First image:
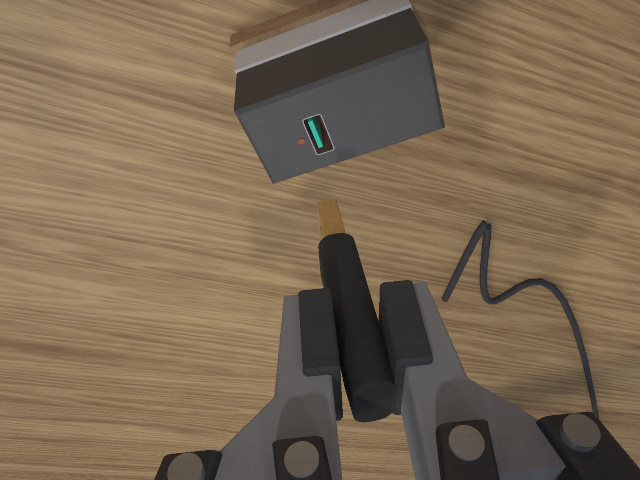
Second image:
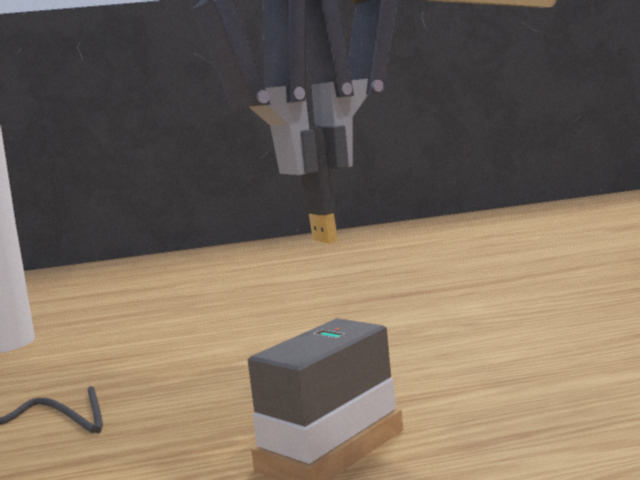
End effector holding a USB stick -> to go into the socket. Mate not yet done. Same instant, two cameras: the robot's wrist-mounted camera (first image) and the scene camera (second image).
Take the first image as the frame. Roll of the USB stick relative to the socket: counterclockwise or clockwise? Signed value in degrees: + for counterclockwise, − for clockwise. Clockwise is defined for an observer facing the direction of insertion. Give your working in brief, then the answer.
Across its tip, its midline runs from (318, 221) to (337, 218)
Matched to the socket, that would run from (318, 223) to (336, 216)
So it's rolled about 16° clockwise
Answer: -16
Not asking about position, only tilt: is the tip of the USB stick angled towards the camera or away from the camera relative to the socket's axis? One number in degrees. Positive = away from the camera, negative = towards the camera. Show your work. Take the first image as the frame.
If it were straight, the USB stick would be seen about 43° from end-on
It's seen about 42° from end-on
Its back end leans 43 - 42 = 1° towards the camera, so its tip points away from the camera
Answer: 1
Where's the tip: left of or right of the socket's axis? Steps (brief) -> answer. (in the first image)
Tip at (327, 219), socket at (318, 135)
Gap along the axis ≈ 40.0 mm
Pushed straight in, it lands at (315, 125)
Its miss has a component of 2.4 px left
Scale that way ≈ 3.46 px/mm
Offset = 2.4 / 3.46 = 0.7 mm
Answer: Left
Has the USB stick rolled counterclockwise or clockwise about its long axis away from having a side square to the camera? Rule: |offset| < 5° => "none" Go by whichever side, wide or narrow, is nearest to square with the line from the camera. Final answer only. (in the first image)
Clockwise
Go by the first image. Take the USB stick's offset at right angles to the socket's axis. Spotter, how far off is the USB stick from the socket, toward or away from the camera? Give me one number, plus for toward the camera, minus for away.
+3.4 mm
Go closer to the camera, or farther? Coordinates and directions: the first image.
Farther.
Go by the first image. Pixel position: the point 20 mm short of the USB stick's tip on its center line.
(343, 284)
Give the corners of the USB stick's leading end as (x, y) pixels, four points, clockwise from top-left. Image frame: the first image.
(316, 201), (336, 198), (338, 237), (319, 240)
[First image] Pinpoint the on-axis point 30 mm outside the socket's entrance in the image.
(328, 202)
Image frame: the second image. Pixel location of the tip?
(325, 240)
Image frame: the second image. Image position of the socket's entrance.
(329, 333)
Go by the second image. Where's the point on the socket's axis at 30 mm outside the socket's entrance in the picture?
(321, 264)
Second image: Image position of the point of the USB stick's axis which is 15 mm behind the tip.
(319, 205)
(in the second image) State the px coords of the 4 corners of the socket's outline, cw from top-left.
(313, 333), (321, 329), (344, 333), (336, 337)
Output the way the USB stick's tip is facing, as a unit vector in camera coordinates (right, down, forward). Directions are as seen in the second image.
[0.15, 0.96, 0.24]
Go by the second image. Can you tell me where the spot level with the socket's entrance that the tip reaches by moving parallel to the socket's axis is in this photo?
(335, 334)
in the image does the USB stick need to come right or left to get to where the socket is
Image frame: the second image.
left
